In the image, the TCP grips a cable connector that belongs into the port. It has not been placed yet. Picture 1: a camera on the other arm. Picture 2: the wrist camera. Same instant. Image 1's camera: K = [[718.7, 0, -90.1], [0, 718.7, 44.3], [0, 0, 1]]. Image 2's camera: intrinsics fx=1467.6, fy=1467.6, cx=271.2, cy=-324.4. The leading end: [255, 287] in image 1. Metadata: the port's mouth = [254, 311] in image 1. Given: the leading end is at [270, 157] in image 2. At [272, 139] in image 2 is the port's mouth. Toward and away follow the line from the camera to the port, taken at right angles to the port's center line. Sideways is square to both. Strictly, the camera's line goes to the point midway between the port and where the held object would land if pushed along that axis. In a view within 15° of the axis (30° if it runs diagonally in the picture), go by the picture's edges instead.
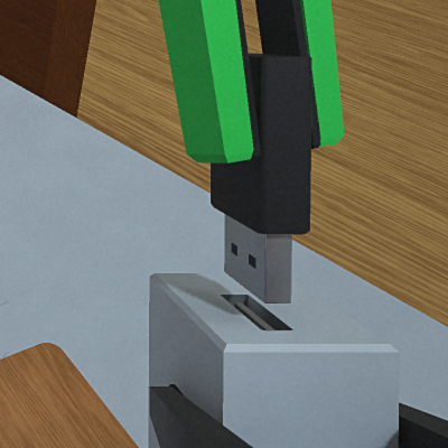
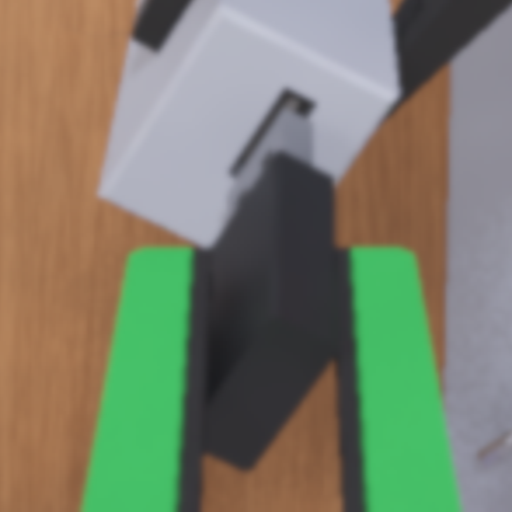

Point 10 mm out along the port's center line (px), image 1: [255, 247]
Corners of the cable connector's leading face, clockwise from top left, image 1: [223, 272], [248, 272], [292, 304], [264, 304]
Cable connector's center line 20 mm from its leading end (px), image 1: [257, 158]
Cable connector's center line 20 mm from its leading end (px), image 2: [265, 277]
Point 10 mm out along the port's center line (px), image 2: [270, 193]
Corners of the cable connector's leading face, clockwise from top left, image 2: [284, 106], [314, 122], [256, 207], [226, 192]
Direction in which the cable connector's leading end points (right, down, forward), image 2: [0.02, -0.31, 0.95]
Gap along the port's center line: 3.7 mm
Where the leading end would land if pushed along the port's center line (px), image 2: [270, 138]
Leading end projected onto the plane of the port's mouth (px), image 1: [255, 311]

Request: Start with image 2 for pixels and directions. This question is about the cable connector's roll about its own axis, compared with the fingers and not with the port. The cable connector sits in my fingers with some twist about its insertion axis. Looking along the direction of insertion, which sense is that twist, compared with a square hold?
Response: Clockwise

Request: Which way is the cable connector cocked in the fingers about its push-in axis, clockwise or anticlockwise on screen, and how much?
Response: clockwise, 30°

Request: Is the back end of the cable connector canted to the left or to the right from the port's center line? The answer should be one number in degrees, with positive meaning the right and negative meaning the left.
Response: 0

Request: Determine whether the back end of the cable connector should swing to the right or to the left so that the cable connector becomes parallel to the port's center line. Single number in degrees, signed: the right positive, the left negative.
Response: 0

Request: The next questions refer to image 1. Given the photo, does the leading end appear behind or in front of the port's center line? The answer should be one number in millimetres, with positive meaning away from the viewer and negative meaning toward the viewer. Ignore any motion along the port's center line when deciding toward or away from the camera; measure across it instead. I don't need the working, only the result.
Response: 0.1
